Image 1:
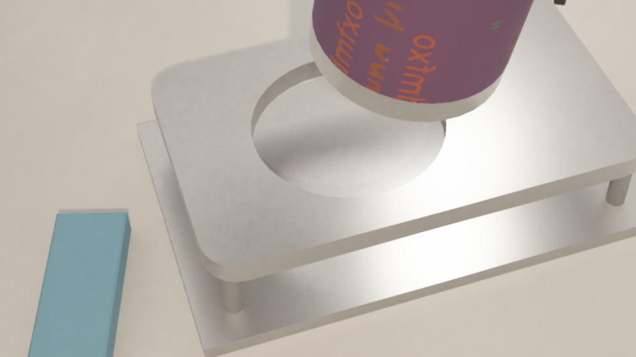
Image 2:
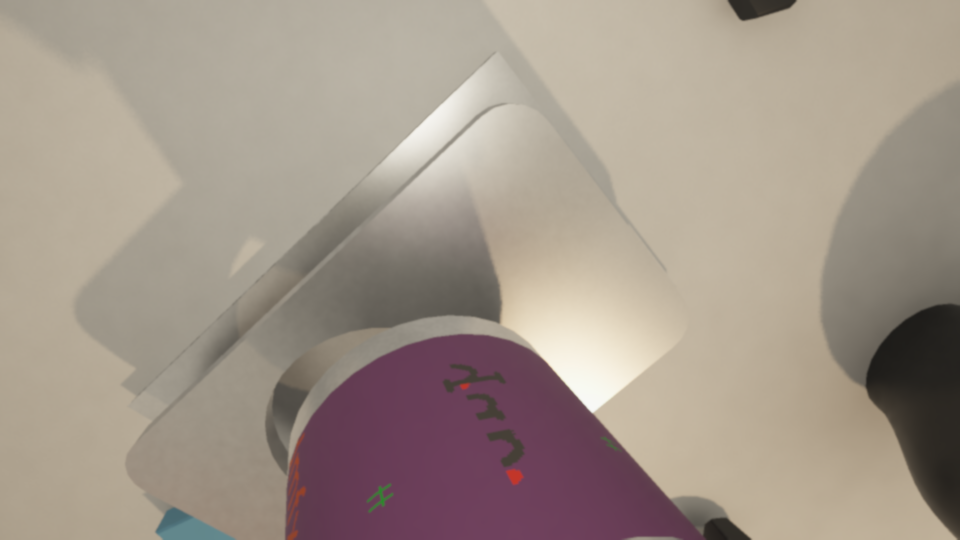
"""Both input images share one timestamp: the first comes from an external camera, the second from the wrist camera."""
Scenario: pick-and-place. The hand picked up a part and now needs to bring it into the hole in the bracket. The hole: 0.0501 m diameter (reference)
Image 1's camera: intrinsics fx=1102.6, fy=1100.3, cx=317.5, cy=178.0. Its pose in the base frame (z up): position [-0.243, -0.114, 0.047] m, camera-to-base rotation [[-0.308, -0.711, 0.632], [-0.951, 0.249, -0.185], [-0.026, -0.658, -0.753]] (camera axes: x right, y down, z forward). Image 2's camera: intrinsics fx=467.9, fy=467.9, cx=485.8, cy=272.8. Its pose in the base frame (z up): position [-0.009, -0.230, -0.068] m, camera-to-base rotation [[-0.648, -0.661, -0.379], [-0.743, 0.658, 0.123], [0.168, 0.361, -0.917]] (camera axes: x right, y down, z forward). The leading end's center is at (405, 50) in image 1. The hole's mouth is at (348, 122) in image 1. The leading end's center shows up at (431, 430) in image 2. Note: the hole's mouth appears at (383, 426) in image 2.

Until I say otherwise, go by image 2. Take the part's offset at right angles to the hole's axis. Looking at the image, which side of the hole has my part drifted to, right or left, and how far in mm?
Right, 10 mm

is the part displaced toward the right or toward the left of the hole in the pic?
toward the right

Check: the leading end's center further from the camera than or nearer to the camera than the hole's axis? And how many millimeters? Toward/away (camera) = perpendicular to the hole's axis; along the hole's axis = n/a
13 mm nearer

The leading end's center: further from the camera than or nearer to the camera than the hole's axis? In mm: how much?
13 mm nearer
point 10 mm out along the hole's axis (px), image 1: (348, 95)
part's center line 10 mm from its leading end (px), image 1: (413, 22)
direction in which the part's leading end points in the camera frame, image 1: [-0.14, 0.59, 0.79]
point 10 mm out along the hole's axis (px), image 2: (381, 457)
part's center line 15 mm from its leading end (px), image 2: (454, 491)
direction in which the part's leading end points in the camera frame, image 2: [-0.34, -0.35, 0.87]
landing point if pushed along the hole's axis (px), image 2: (426, 376)
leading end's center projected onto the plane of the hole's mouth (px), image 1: (402, 102)

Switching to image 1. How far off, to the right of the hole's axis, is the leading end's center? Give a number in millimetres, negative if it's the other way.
+14

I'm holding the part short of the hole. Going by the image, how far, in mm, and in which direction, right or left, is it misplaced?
14 mm, right
